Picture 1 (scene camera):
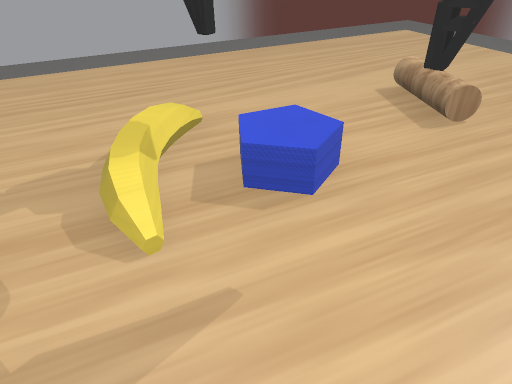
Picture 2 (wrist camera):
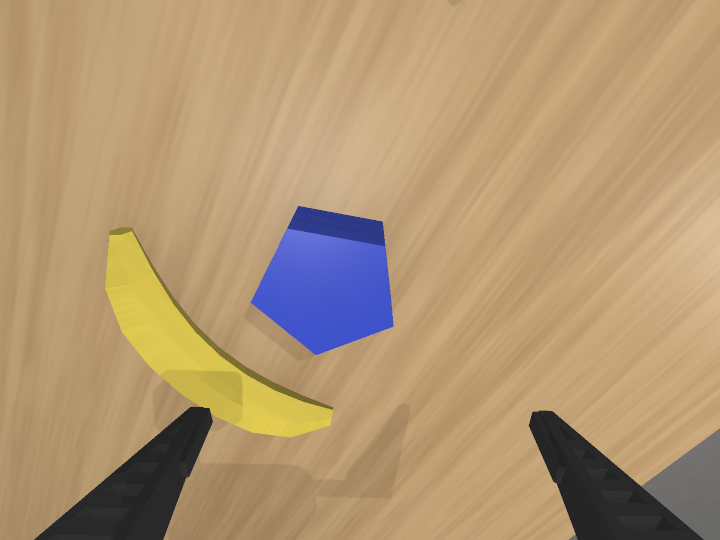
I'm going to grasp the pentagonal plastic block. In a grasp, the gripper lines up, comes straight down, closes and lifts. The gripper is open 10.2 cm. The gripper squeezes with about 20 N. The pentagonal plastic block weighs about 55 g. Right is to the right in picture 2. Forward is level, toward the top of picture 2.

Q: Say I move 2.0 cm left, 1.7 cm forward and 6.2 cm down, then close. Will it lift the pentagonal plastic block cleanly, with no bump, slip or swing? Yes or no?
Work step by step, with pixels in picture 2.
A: Open fingertips: (209, 275) and (441, 276)
Their height above the table: 1.0 cm
Way in: clear.
The fingers overlap it by 1.7 cm from their tips.
Width at the pads: 5.6 cm
Once gripped, the pads press on it about 20° from head-on.
Weight: about 55 g
Center of mass: (329, 279), 0.3 cm horizontally from the middle of where it's gripped
The pads can hold that.
Answer: Yes

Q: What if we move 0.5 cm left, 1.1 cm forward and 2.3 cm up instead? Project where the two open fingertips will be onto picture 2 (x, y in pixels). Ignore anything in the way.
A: (156, 452) and (550, 457)

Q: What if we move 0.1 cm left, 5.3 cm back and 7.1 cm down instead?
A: (271, 380) and (460, 382)

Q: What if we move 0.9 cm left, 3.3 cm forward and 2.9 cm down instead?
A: (199, 280) and (492, 281)

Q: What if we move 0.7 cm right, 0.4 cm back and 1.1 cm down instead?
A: (245, 397) and (536, 400)

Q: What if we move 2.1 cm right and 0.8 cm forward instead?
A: (274, 396) and (603, 399)

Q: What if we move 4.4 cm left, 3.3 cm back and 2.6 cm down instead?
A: (144, 419) and (386, 422)

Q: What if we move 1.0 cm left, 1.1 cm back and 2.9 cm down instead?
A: (217, 376) and (473, 378)
